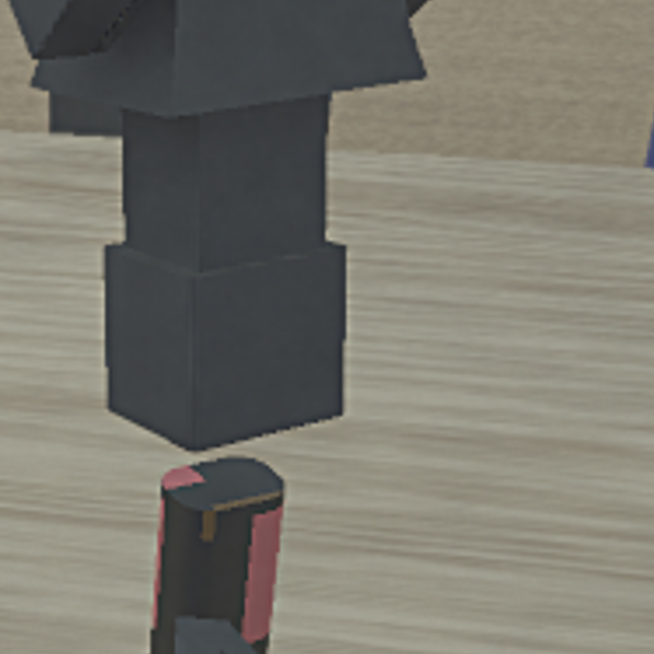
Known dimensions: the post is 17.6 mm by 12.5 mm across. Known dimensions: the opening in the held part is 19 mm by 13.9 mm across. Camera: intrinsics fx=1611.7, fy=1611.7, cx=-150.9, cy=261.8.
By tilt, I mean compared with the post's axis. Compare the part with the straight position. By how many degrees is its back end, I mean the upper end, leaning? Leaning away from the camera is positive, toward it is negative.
+9°
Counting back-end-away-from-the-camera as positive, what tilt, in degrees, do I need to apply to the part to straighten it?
-9 degrees
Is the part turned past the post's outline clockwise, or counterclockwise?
counterclockwise
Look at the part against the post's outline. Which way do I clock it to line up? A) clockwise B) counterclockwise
A
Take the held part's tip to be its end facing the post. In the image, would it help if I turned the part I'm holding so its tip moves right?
No
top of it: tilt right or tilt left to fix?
right
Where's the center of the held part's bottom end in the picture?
[223, 412]
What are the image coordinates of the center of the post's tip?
[223, 482]
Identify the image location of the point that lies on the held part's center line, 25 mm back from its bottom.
[223, 242]
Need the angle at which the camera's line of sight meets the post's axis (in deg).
59 degrees
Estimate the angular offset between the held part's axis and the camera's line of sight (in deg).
70 degrees
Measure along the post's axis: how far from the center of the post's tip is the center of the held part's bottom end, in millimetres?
13.5 mm
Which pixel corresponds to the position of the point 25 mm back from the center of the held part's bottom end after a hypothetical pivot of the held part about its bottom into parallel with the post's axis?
[237, 252]
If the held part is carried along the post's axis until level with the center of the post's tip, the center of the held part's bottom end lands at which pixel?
[216, 492]
